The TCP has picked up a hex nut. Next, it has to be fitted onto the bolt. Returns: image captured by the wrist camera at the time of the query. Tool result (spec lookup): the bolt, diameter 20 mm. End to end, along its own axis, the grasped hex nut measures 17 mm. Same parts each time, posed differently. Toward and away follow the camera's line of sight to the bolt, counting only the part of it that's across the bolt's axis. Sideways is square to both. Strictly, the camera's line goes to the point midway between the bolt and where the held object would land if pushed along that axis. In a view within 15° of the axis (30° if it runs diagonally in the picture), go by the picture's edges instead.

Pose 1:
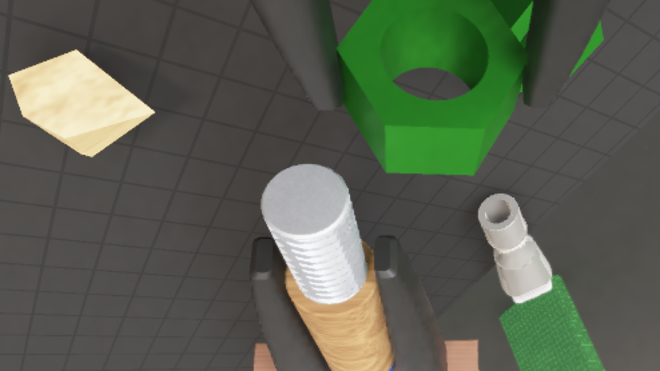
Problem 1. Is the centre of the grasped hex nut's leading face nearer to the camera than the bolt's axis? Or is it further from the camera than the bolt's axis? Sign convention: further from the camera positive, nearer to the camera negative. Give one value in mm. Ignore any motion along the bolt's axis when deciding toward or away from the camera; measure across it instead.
12.9
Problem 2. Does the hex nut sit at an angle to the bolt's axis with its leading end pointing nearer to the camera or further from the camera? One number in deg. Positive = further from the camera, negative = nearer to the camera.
6
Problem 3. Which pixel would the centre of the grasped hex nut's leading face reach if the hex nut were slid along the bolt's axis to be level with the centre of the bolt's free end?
(429, 130)

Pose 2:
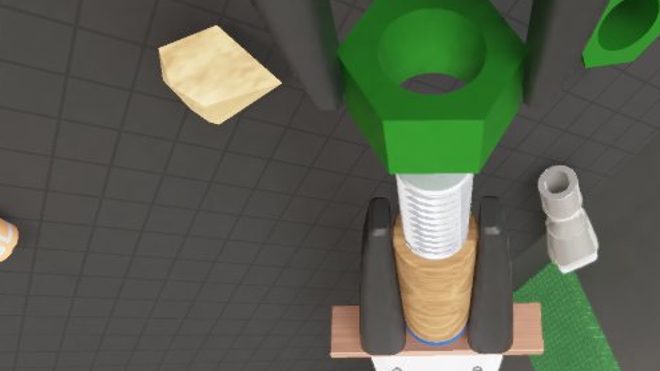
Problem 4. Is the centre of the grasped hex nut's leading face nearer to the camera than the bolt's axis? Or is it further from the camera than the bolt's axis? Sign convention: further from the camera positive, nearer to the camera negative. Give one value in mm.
0.0
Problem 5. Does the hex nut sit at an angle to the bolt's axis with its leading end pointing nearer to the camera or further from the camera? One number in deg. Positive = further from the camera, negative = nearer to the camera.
0
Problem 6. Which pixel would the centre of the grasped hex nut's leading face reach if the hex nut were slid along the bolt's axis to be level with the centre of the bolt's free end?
(434, 159)

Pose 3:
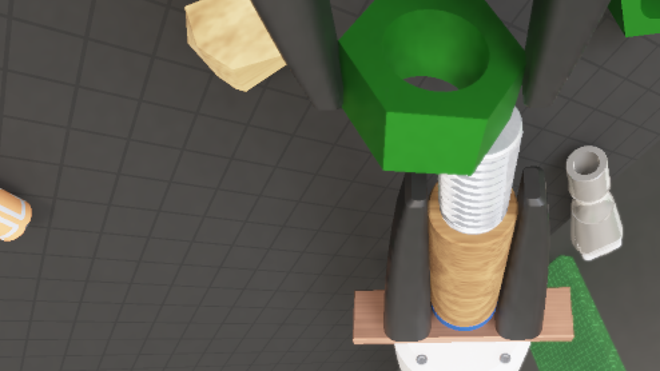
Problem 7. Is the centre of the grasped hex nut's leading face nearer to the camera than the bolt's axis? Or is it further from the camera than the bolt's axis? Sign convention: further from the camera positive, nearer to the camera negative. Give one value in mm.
-3.4
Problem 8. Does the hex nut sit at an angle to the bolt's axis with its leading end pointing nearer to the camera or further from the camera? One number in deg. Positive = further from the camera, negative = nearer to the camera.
-3
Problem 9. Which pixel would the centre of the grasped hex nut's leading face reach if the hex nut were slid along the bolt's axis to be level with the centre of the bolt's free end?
(427, 132)

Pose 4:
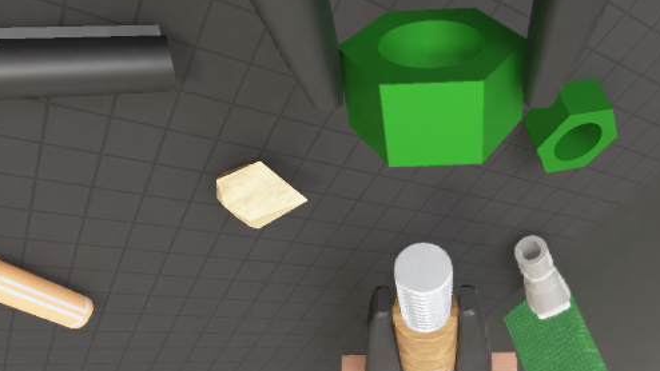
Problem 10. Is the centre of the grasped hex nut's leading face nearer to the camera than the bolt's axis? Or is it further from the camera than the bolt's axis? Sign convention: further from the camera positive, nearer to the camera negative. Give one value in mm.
-2.6
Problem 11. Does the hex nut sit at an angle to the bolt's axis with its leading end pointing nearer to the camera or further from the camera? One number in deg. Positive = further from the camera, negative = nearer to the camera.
-21
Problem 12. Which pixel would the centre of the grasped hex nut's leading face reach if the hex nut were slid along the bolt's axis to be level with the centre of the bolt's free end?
(437, 273)

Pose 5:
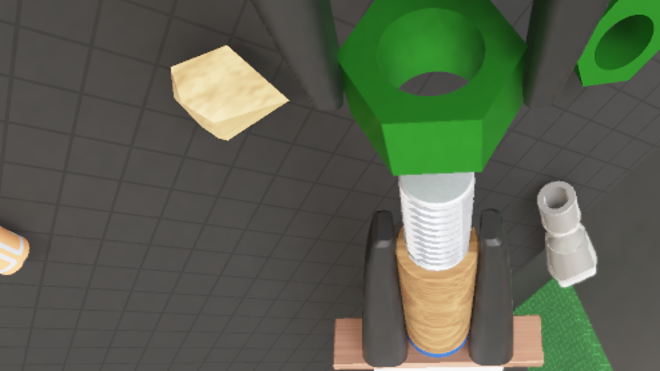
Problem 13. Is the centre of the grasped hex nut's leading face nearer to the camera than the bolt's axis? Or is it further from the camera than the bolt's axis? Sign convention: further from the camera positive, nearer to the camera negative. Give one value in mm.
-0.2
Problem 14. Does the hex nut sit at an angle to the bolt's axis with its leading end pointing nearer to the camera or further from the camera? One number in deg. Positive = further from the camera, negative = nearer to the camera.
3
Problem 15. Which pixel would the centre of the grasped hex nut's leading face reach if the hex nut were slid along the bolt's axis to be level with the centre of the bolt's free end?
(436, 173)

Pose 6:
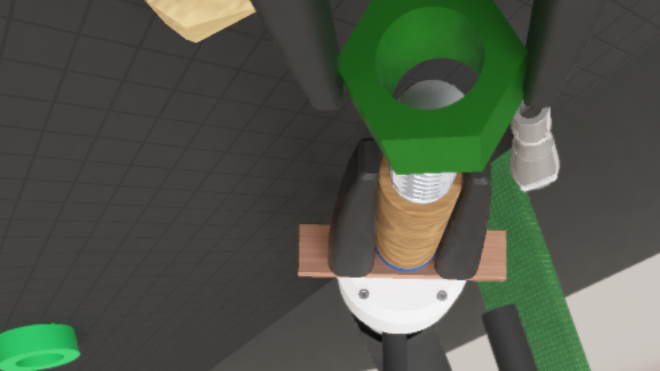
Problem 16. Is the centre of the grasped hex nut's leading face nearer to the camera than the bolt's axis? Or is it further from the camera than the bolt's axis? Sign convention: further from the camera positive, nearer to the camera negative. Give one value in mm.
-5.5
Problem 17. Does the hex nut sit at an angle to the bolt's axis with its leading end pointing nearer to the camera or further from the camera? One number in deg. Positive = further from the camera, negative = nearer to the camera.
3
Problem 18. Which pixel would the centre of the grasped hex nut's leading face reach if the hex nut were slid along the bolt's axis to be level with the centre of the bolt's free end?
(431, 135)

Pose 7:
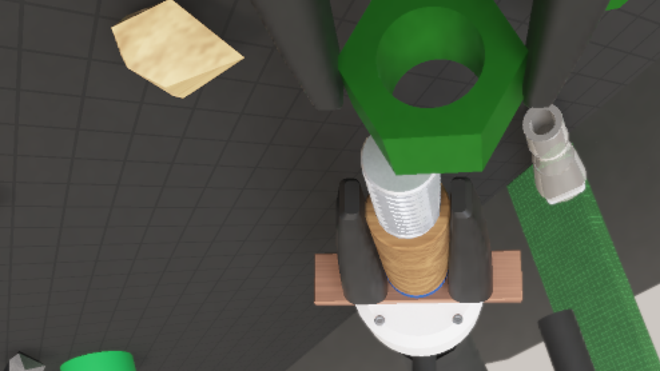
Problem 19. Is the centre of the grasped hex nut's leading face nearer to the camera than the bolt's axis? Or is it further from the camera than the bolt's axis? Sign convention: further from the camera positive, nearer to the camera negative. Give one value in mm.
3.9
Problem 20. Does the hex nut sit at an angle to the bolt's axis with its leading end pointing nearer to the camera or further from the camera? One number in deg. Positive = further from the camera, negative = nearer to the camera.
-1
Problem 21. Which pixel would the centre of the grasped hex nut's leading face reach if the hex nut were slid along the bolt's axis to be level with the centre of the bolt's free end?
(438, 138)

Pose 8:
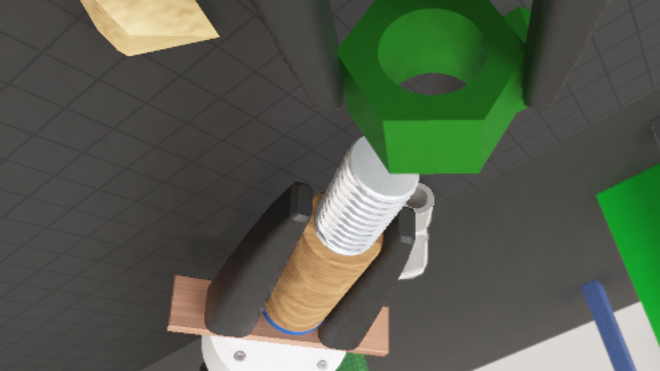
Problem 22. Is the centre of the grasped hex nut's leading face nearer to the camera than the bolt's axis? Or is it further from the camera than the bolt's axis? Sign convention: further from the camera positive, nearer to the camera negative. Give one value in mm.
-1.7
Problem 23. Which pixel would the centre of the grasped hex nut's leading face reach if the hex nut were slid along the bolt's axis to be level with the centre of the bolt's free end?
(389, 174)
